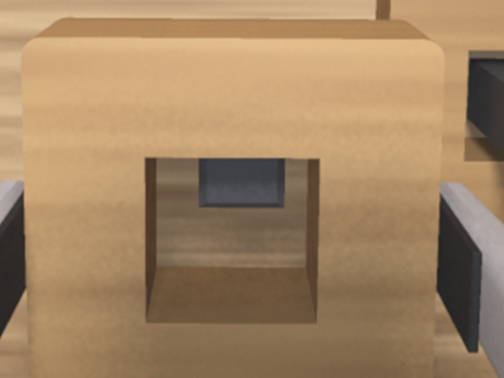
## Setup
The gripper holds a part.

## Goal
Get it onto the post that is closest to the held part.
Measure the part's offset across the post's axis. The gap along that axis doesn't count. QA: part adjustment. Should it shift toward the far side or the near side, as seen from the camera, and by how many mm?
Near side, 3.1 mm
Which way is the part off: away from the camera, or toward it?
away
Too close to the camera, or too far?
Too far.
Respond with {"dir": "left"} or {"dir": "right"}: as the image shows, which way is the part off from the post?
{"dir": "left"}
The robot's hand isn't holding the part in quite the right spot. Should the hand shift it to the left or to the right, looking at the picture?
It should shift it to the right.
